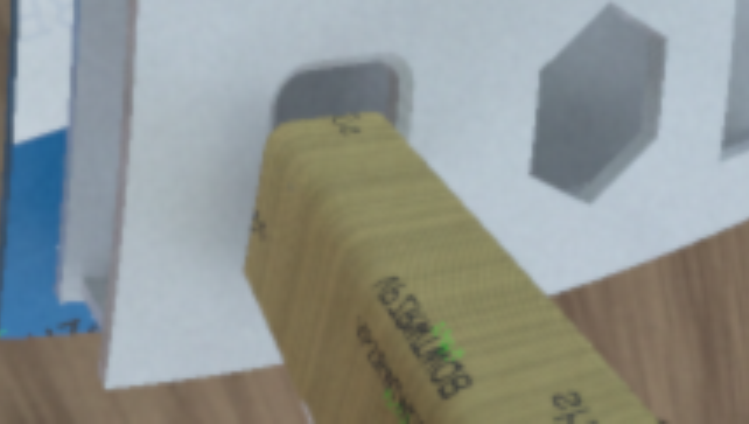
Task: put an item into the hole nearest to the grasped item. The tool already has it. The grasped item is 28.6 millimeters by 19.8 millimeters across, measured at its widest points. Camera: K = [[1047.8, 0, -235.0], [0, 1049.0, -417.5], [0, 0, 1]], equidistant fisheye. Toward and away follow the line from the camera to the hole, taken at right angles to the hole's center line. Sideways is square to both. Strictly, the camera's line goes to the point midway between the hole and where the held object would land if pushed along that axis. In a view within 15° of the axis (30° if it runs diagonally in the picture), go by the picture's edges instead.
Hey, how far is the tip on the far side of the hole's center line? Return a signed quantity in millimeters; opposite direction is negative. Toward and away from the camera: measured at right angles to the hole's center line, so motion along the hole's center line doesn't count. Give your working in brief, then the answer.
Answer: Tip at (315, 200), hole at (338, 163)
Gap along the axis ≈ 7.2 mm
Pushed straight in, it lands at (296, 186)
Its miss has a component of 21.6 px towards the camera
Scale that way ≈ 5.03 px/mm
Offset = 21.6 / 5.03 = 4.3 mm
=> -4.3
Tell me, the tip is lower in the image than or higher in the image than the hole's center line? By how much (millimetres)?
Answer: Lower, 6.4 mm
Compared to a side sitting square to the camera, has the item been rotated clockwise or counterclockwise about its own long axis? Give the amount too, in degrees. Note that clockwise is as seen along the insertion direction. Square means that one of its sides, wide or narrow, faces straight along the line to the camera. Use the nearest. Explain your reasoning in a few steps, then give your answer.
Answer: Across its tip, its midline runs from (256, 206) to (372, 192)
Square to the camera, that would run from (262, 236) to (368, 162)
So it's rolled about 36° clockwise
=> Clockwise, 36°
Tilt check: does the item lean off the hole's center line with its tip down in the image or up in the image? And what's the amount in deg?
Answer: Up, 12°
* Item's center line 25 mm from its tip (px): (372, 287)
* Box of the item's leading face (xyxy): [242, 110, 387, 282]
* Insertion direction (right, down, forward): [0.06, 0.24, 0.97]
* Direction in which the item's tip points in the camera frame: [0.16, 0.06, 0.98]
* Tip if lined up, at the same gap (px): (359, 176)
